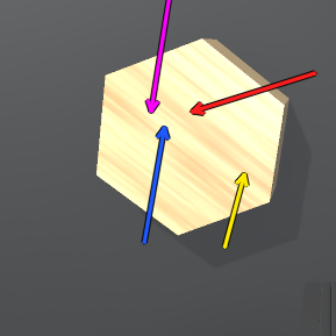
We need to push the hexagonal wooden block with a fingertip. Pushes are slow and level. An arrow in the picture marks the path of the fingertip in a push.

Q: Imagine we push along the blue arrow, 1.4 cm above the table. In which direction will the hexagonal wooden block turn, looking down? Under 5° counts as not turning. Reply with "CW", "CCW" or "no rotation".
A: CW
